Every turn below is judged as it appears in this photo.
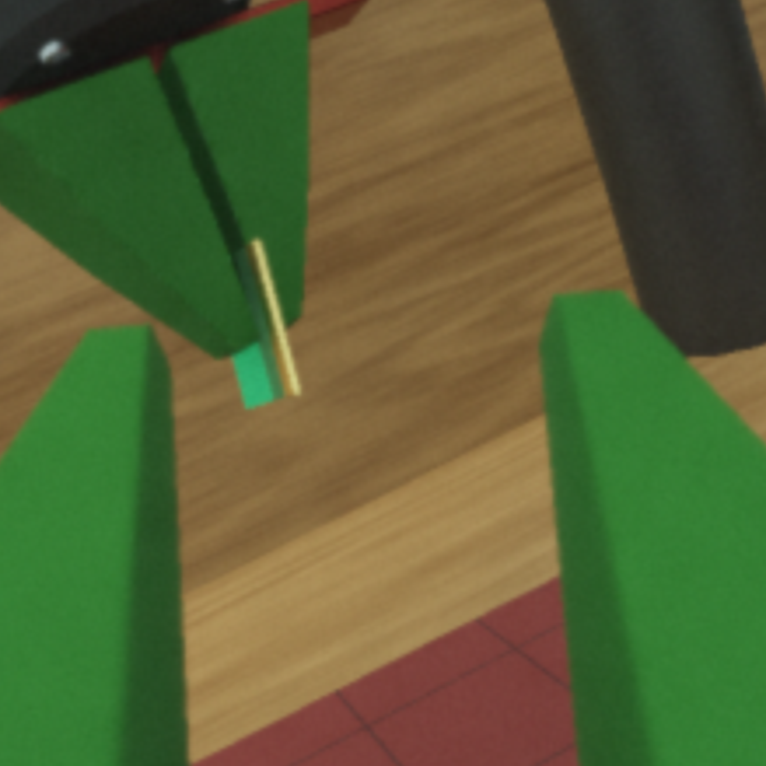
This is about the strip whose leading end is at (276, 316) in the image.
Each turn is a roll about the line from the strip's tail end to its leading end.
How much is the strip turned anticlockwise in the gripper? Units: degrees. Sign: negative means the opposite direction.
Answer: -11
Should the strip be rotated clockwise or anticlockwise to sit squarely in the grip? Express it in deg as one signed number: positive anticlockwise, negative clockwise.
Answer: 11
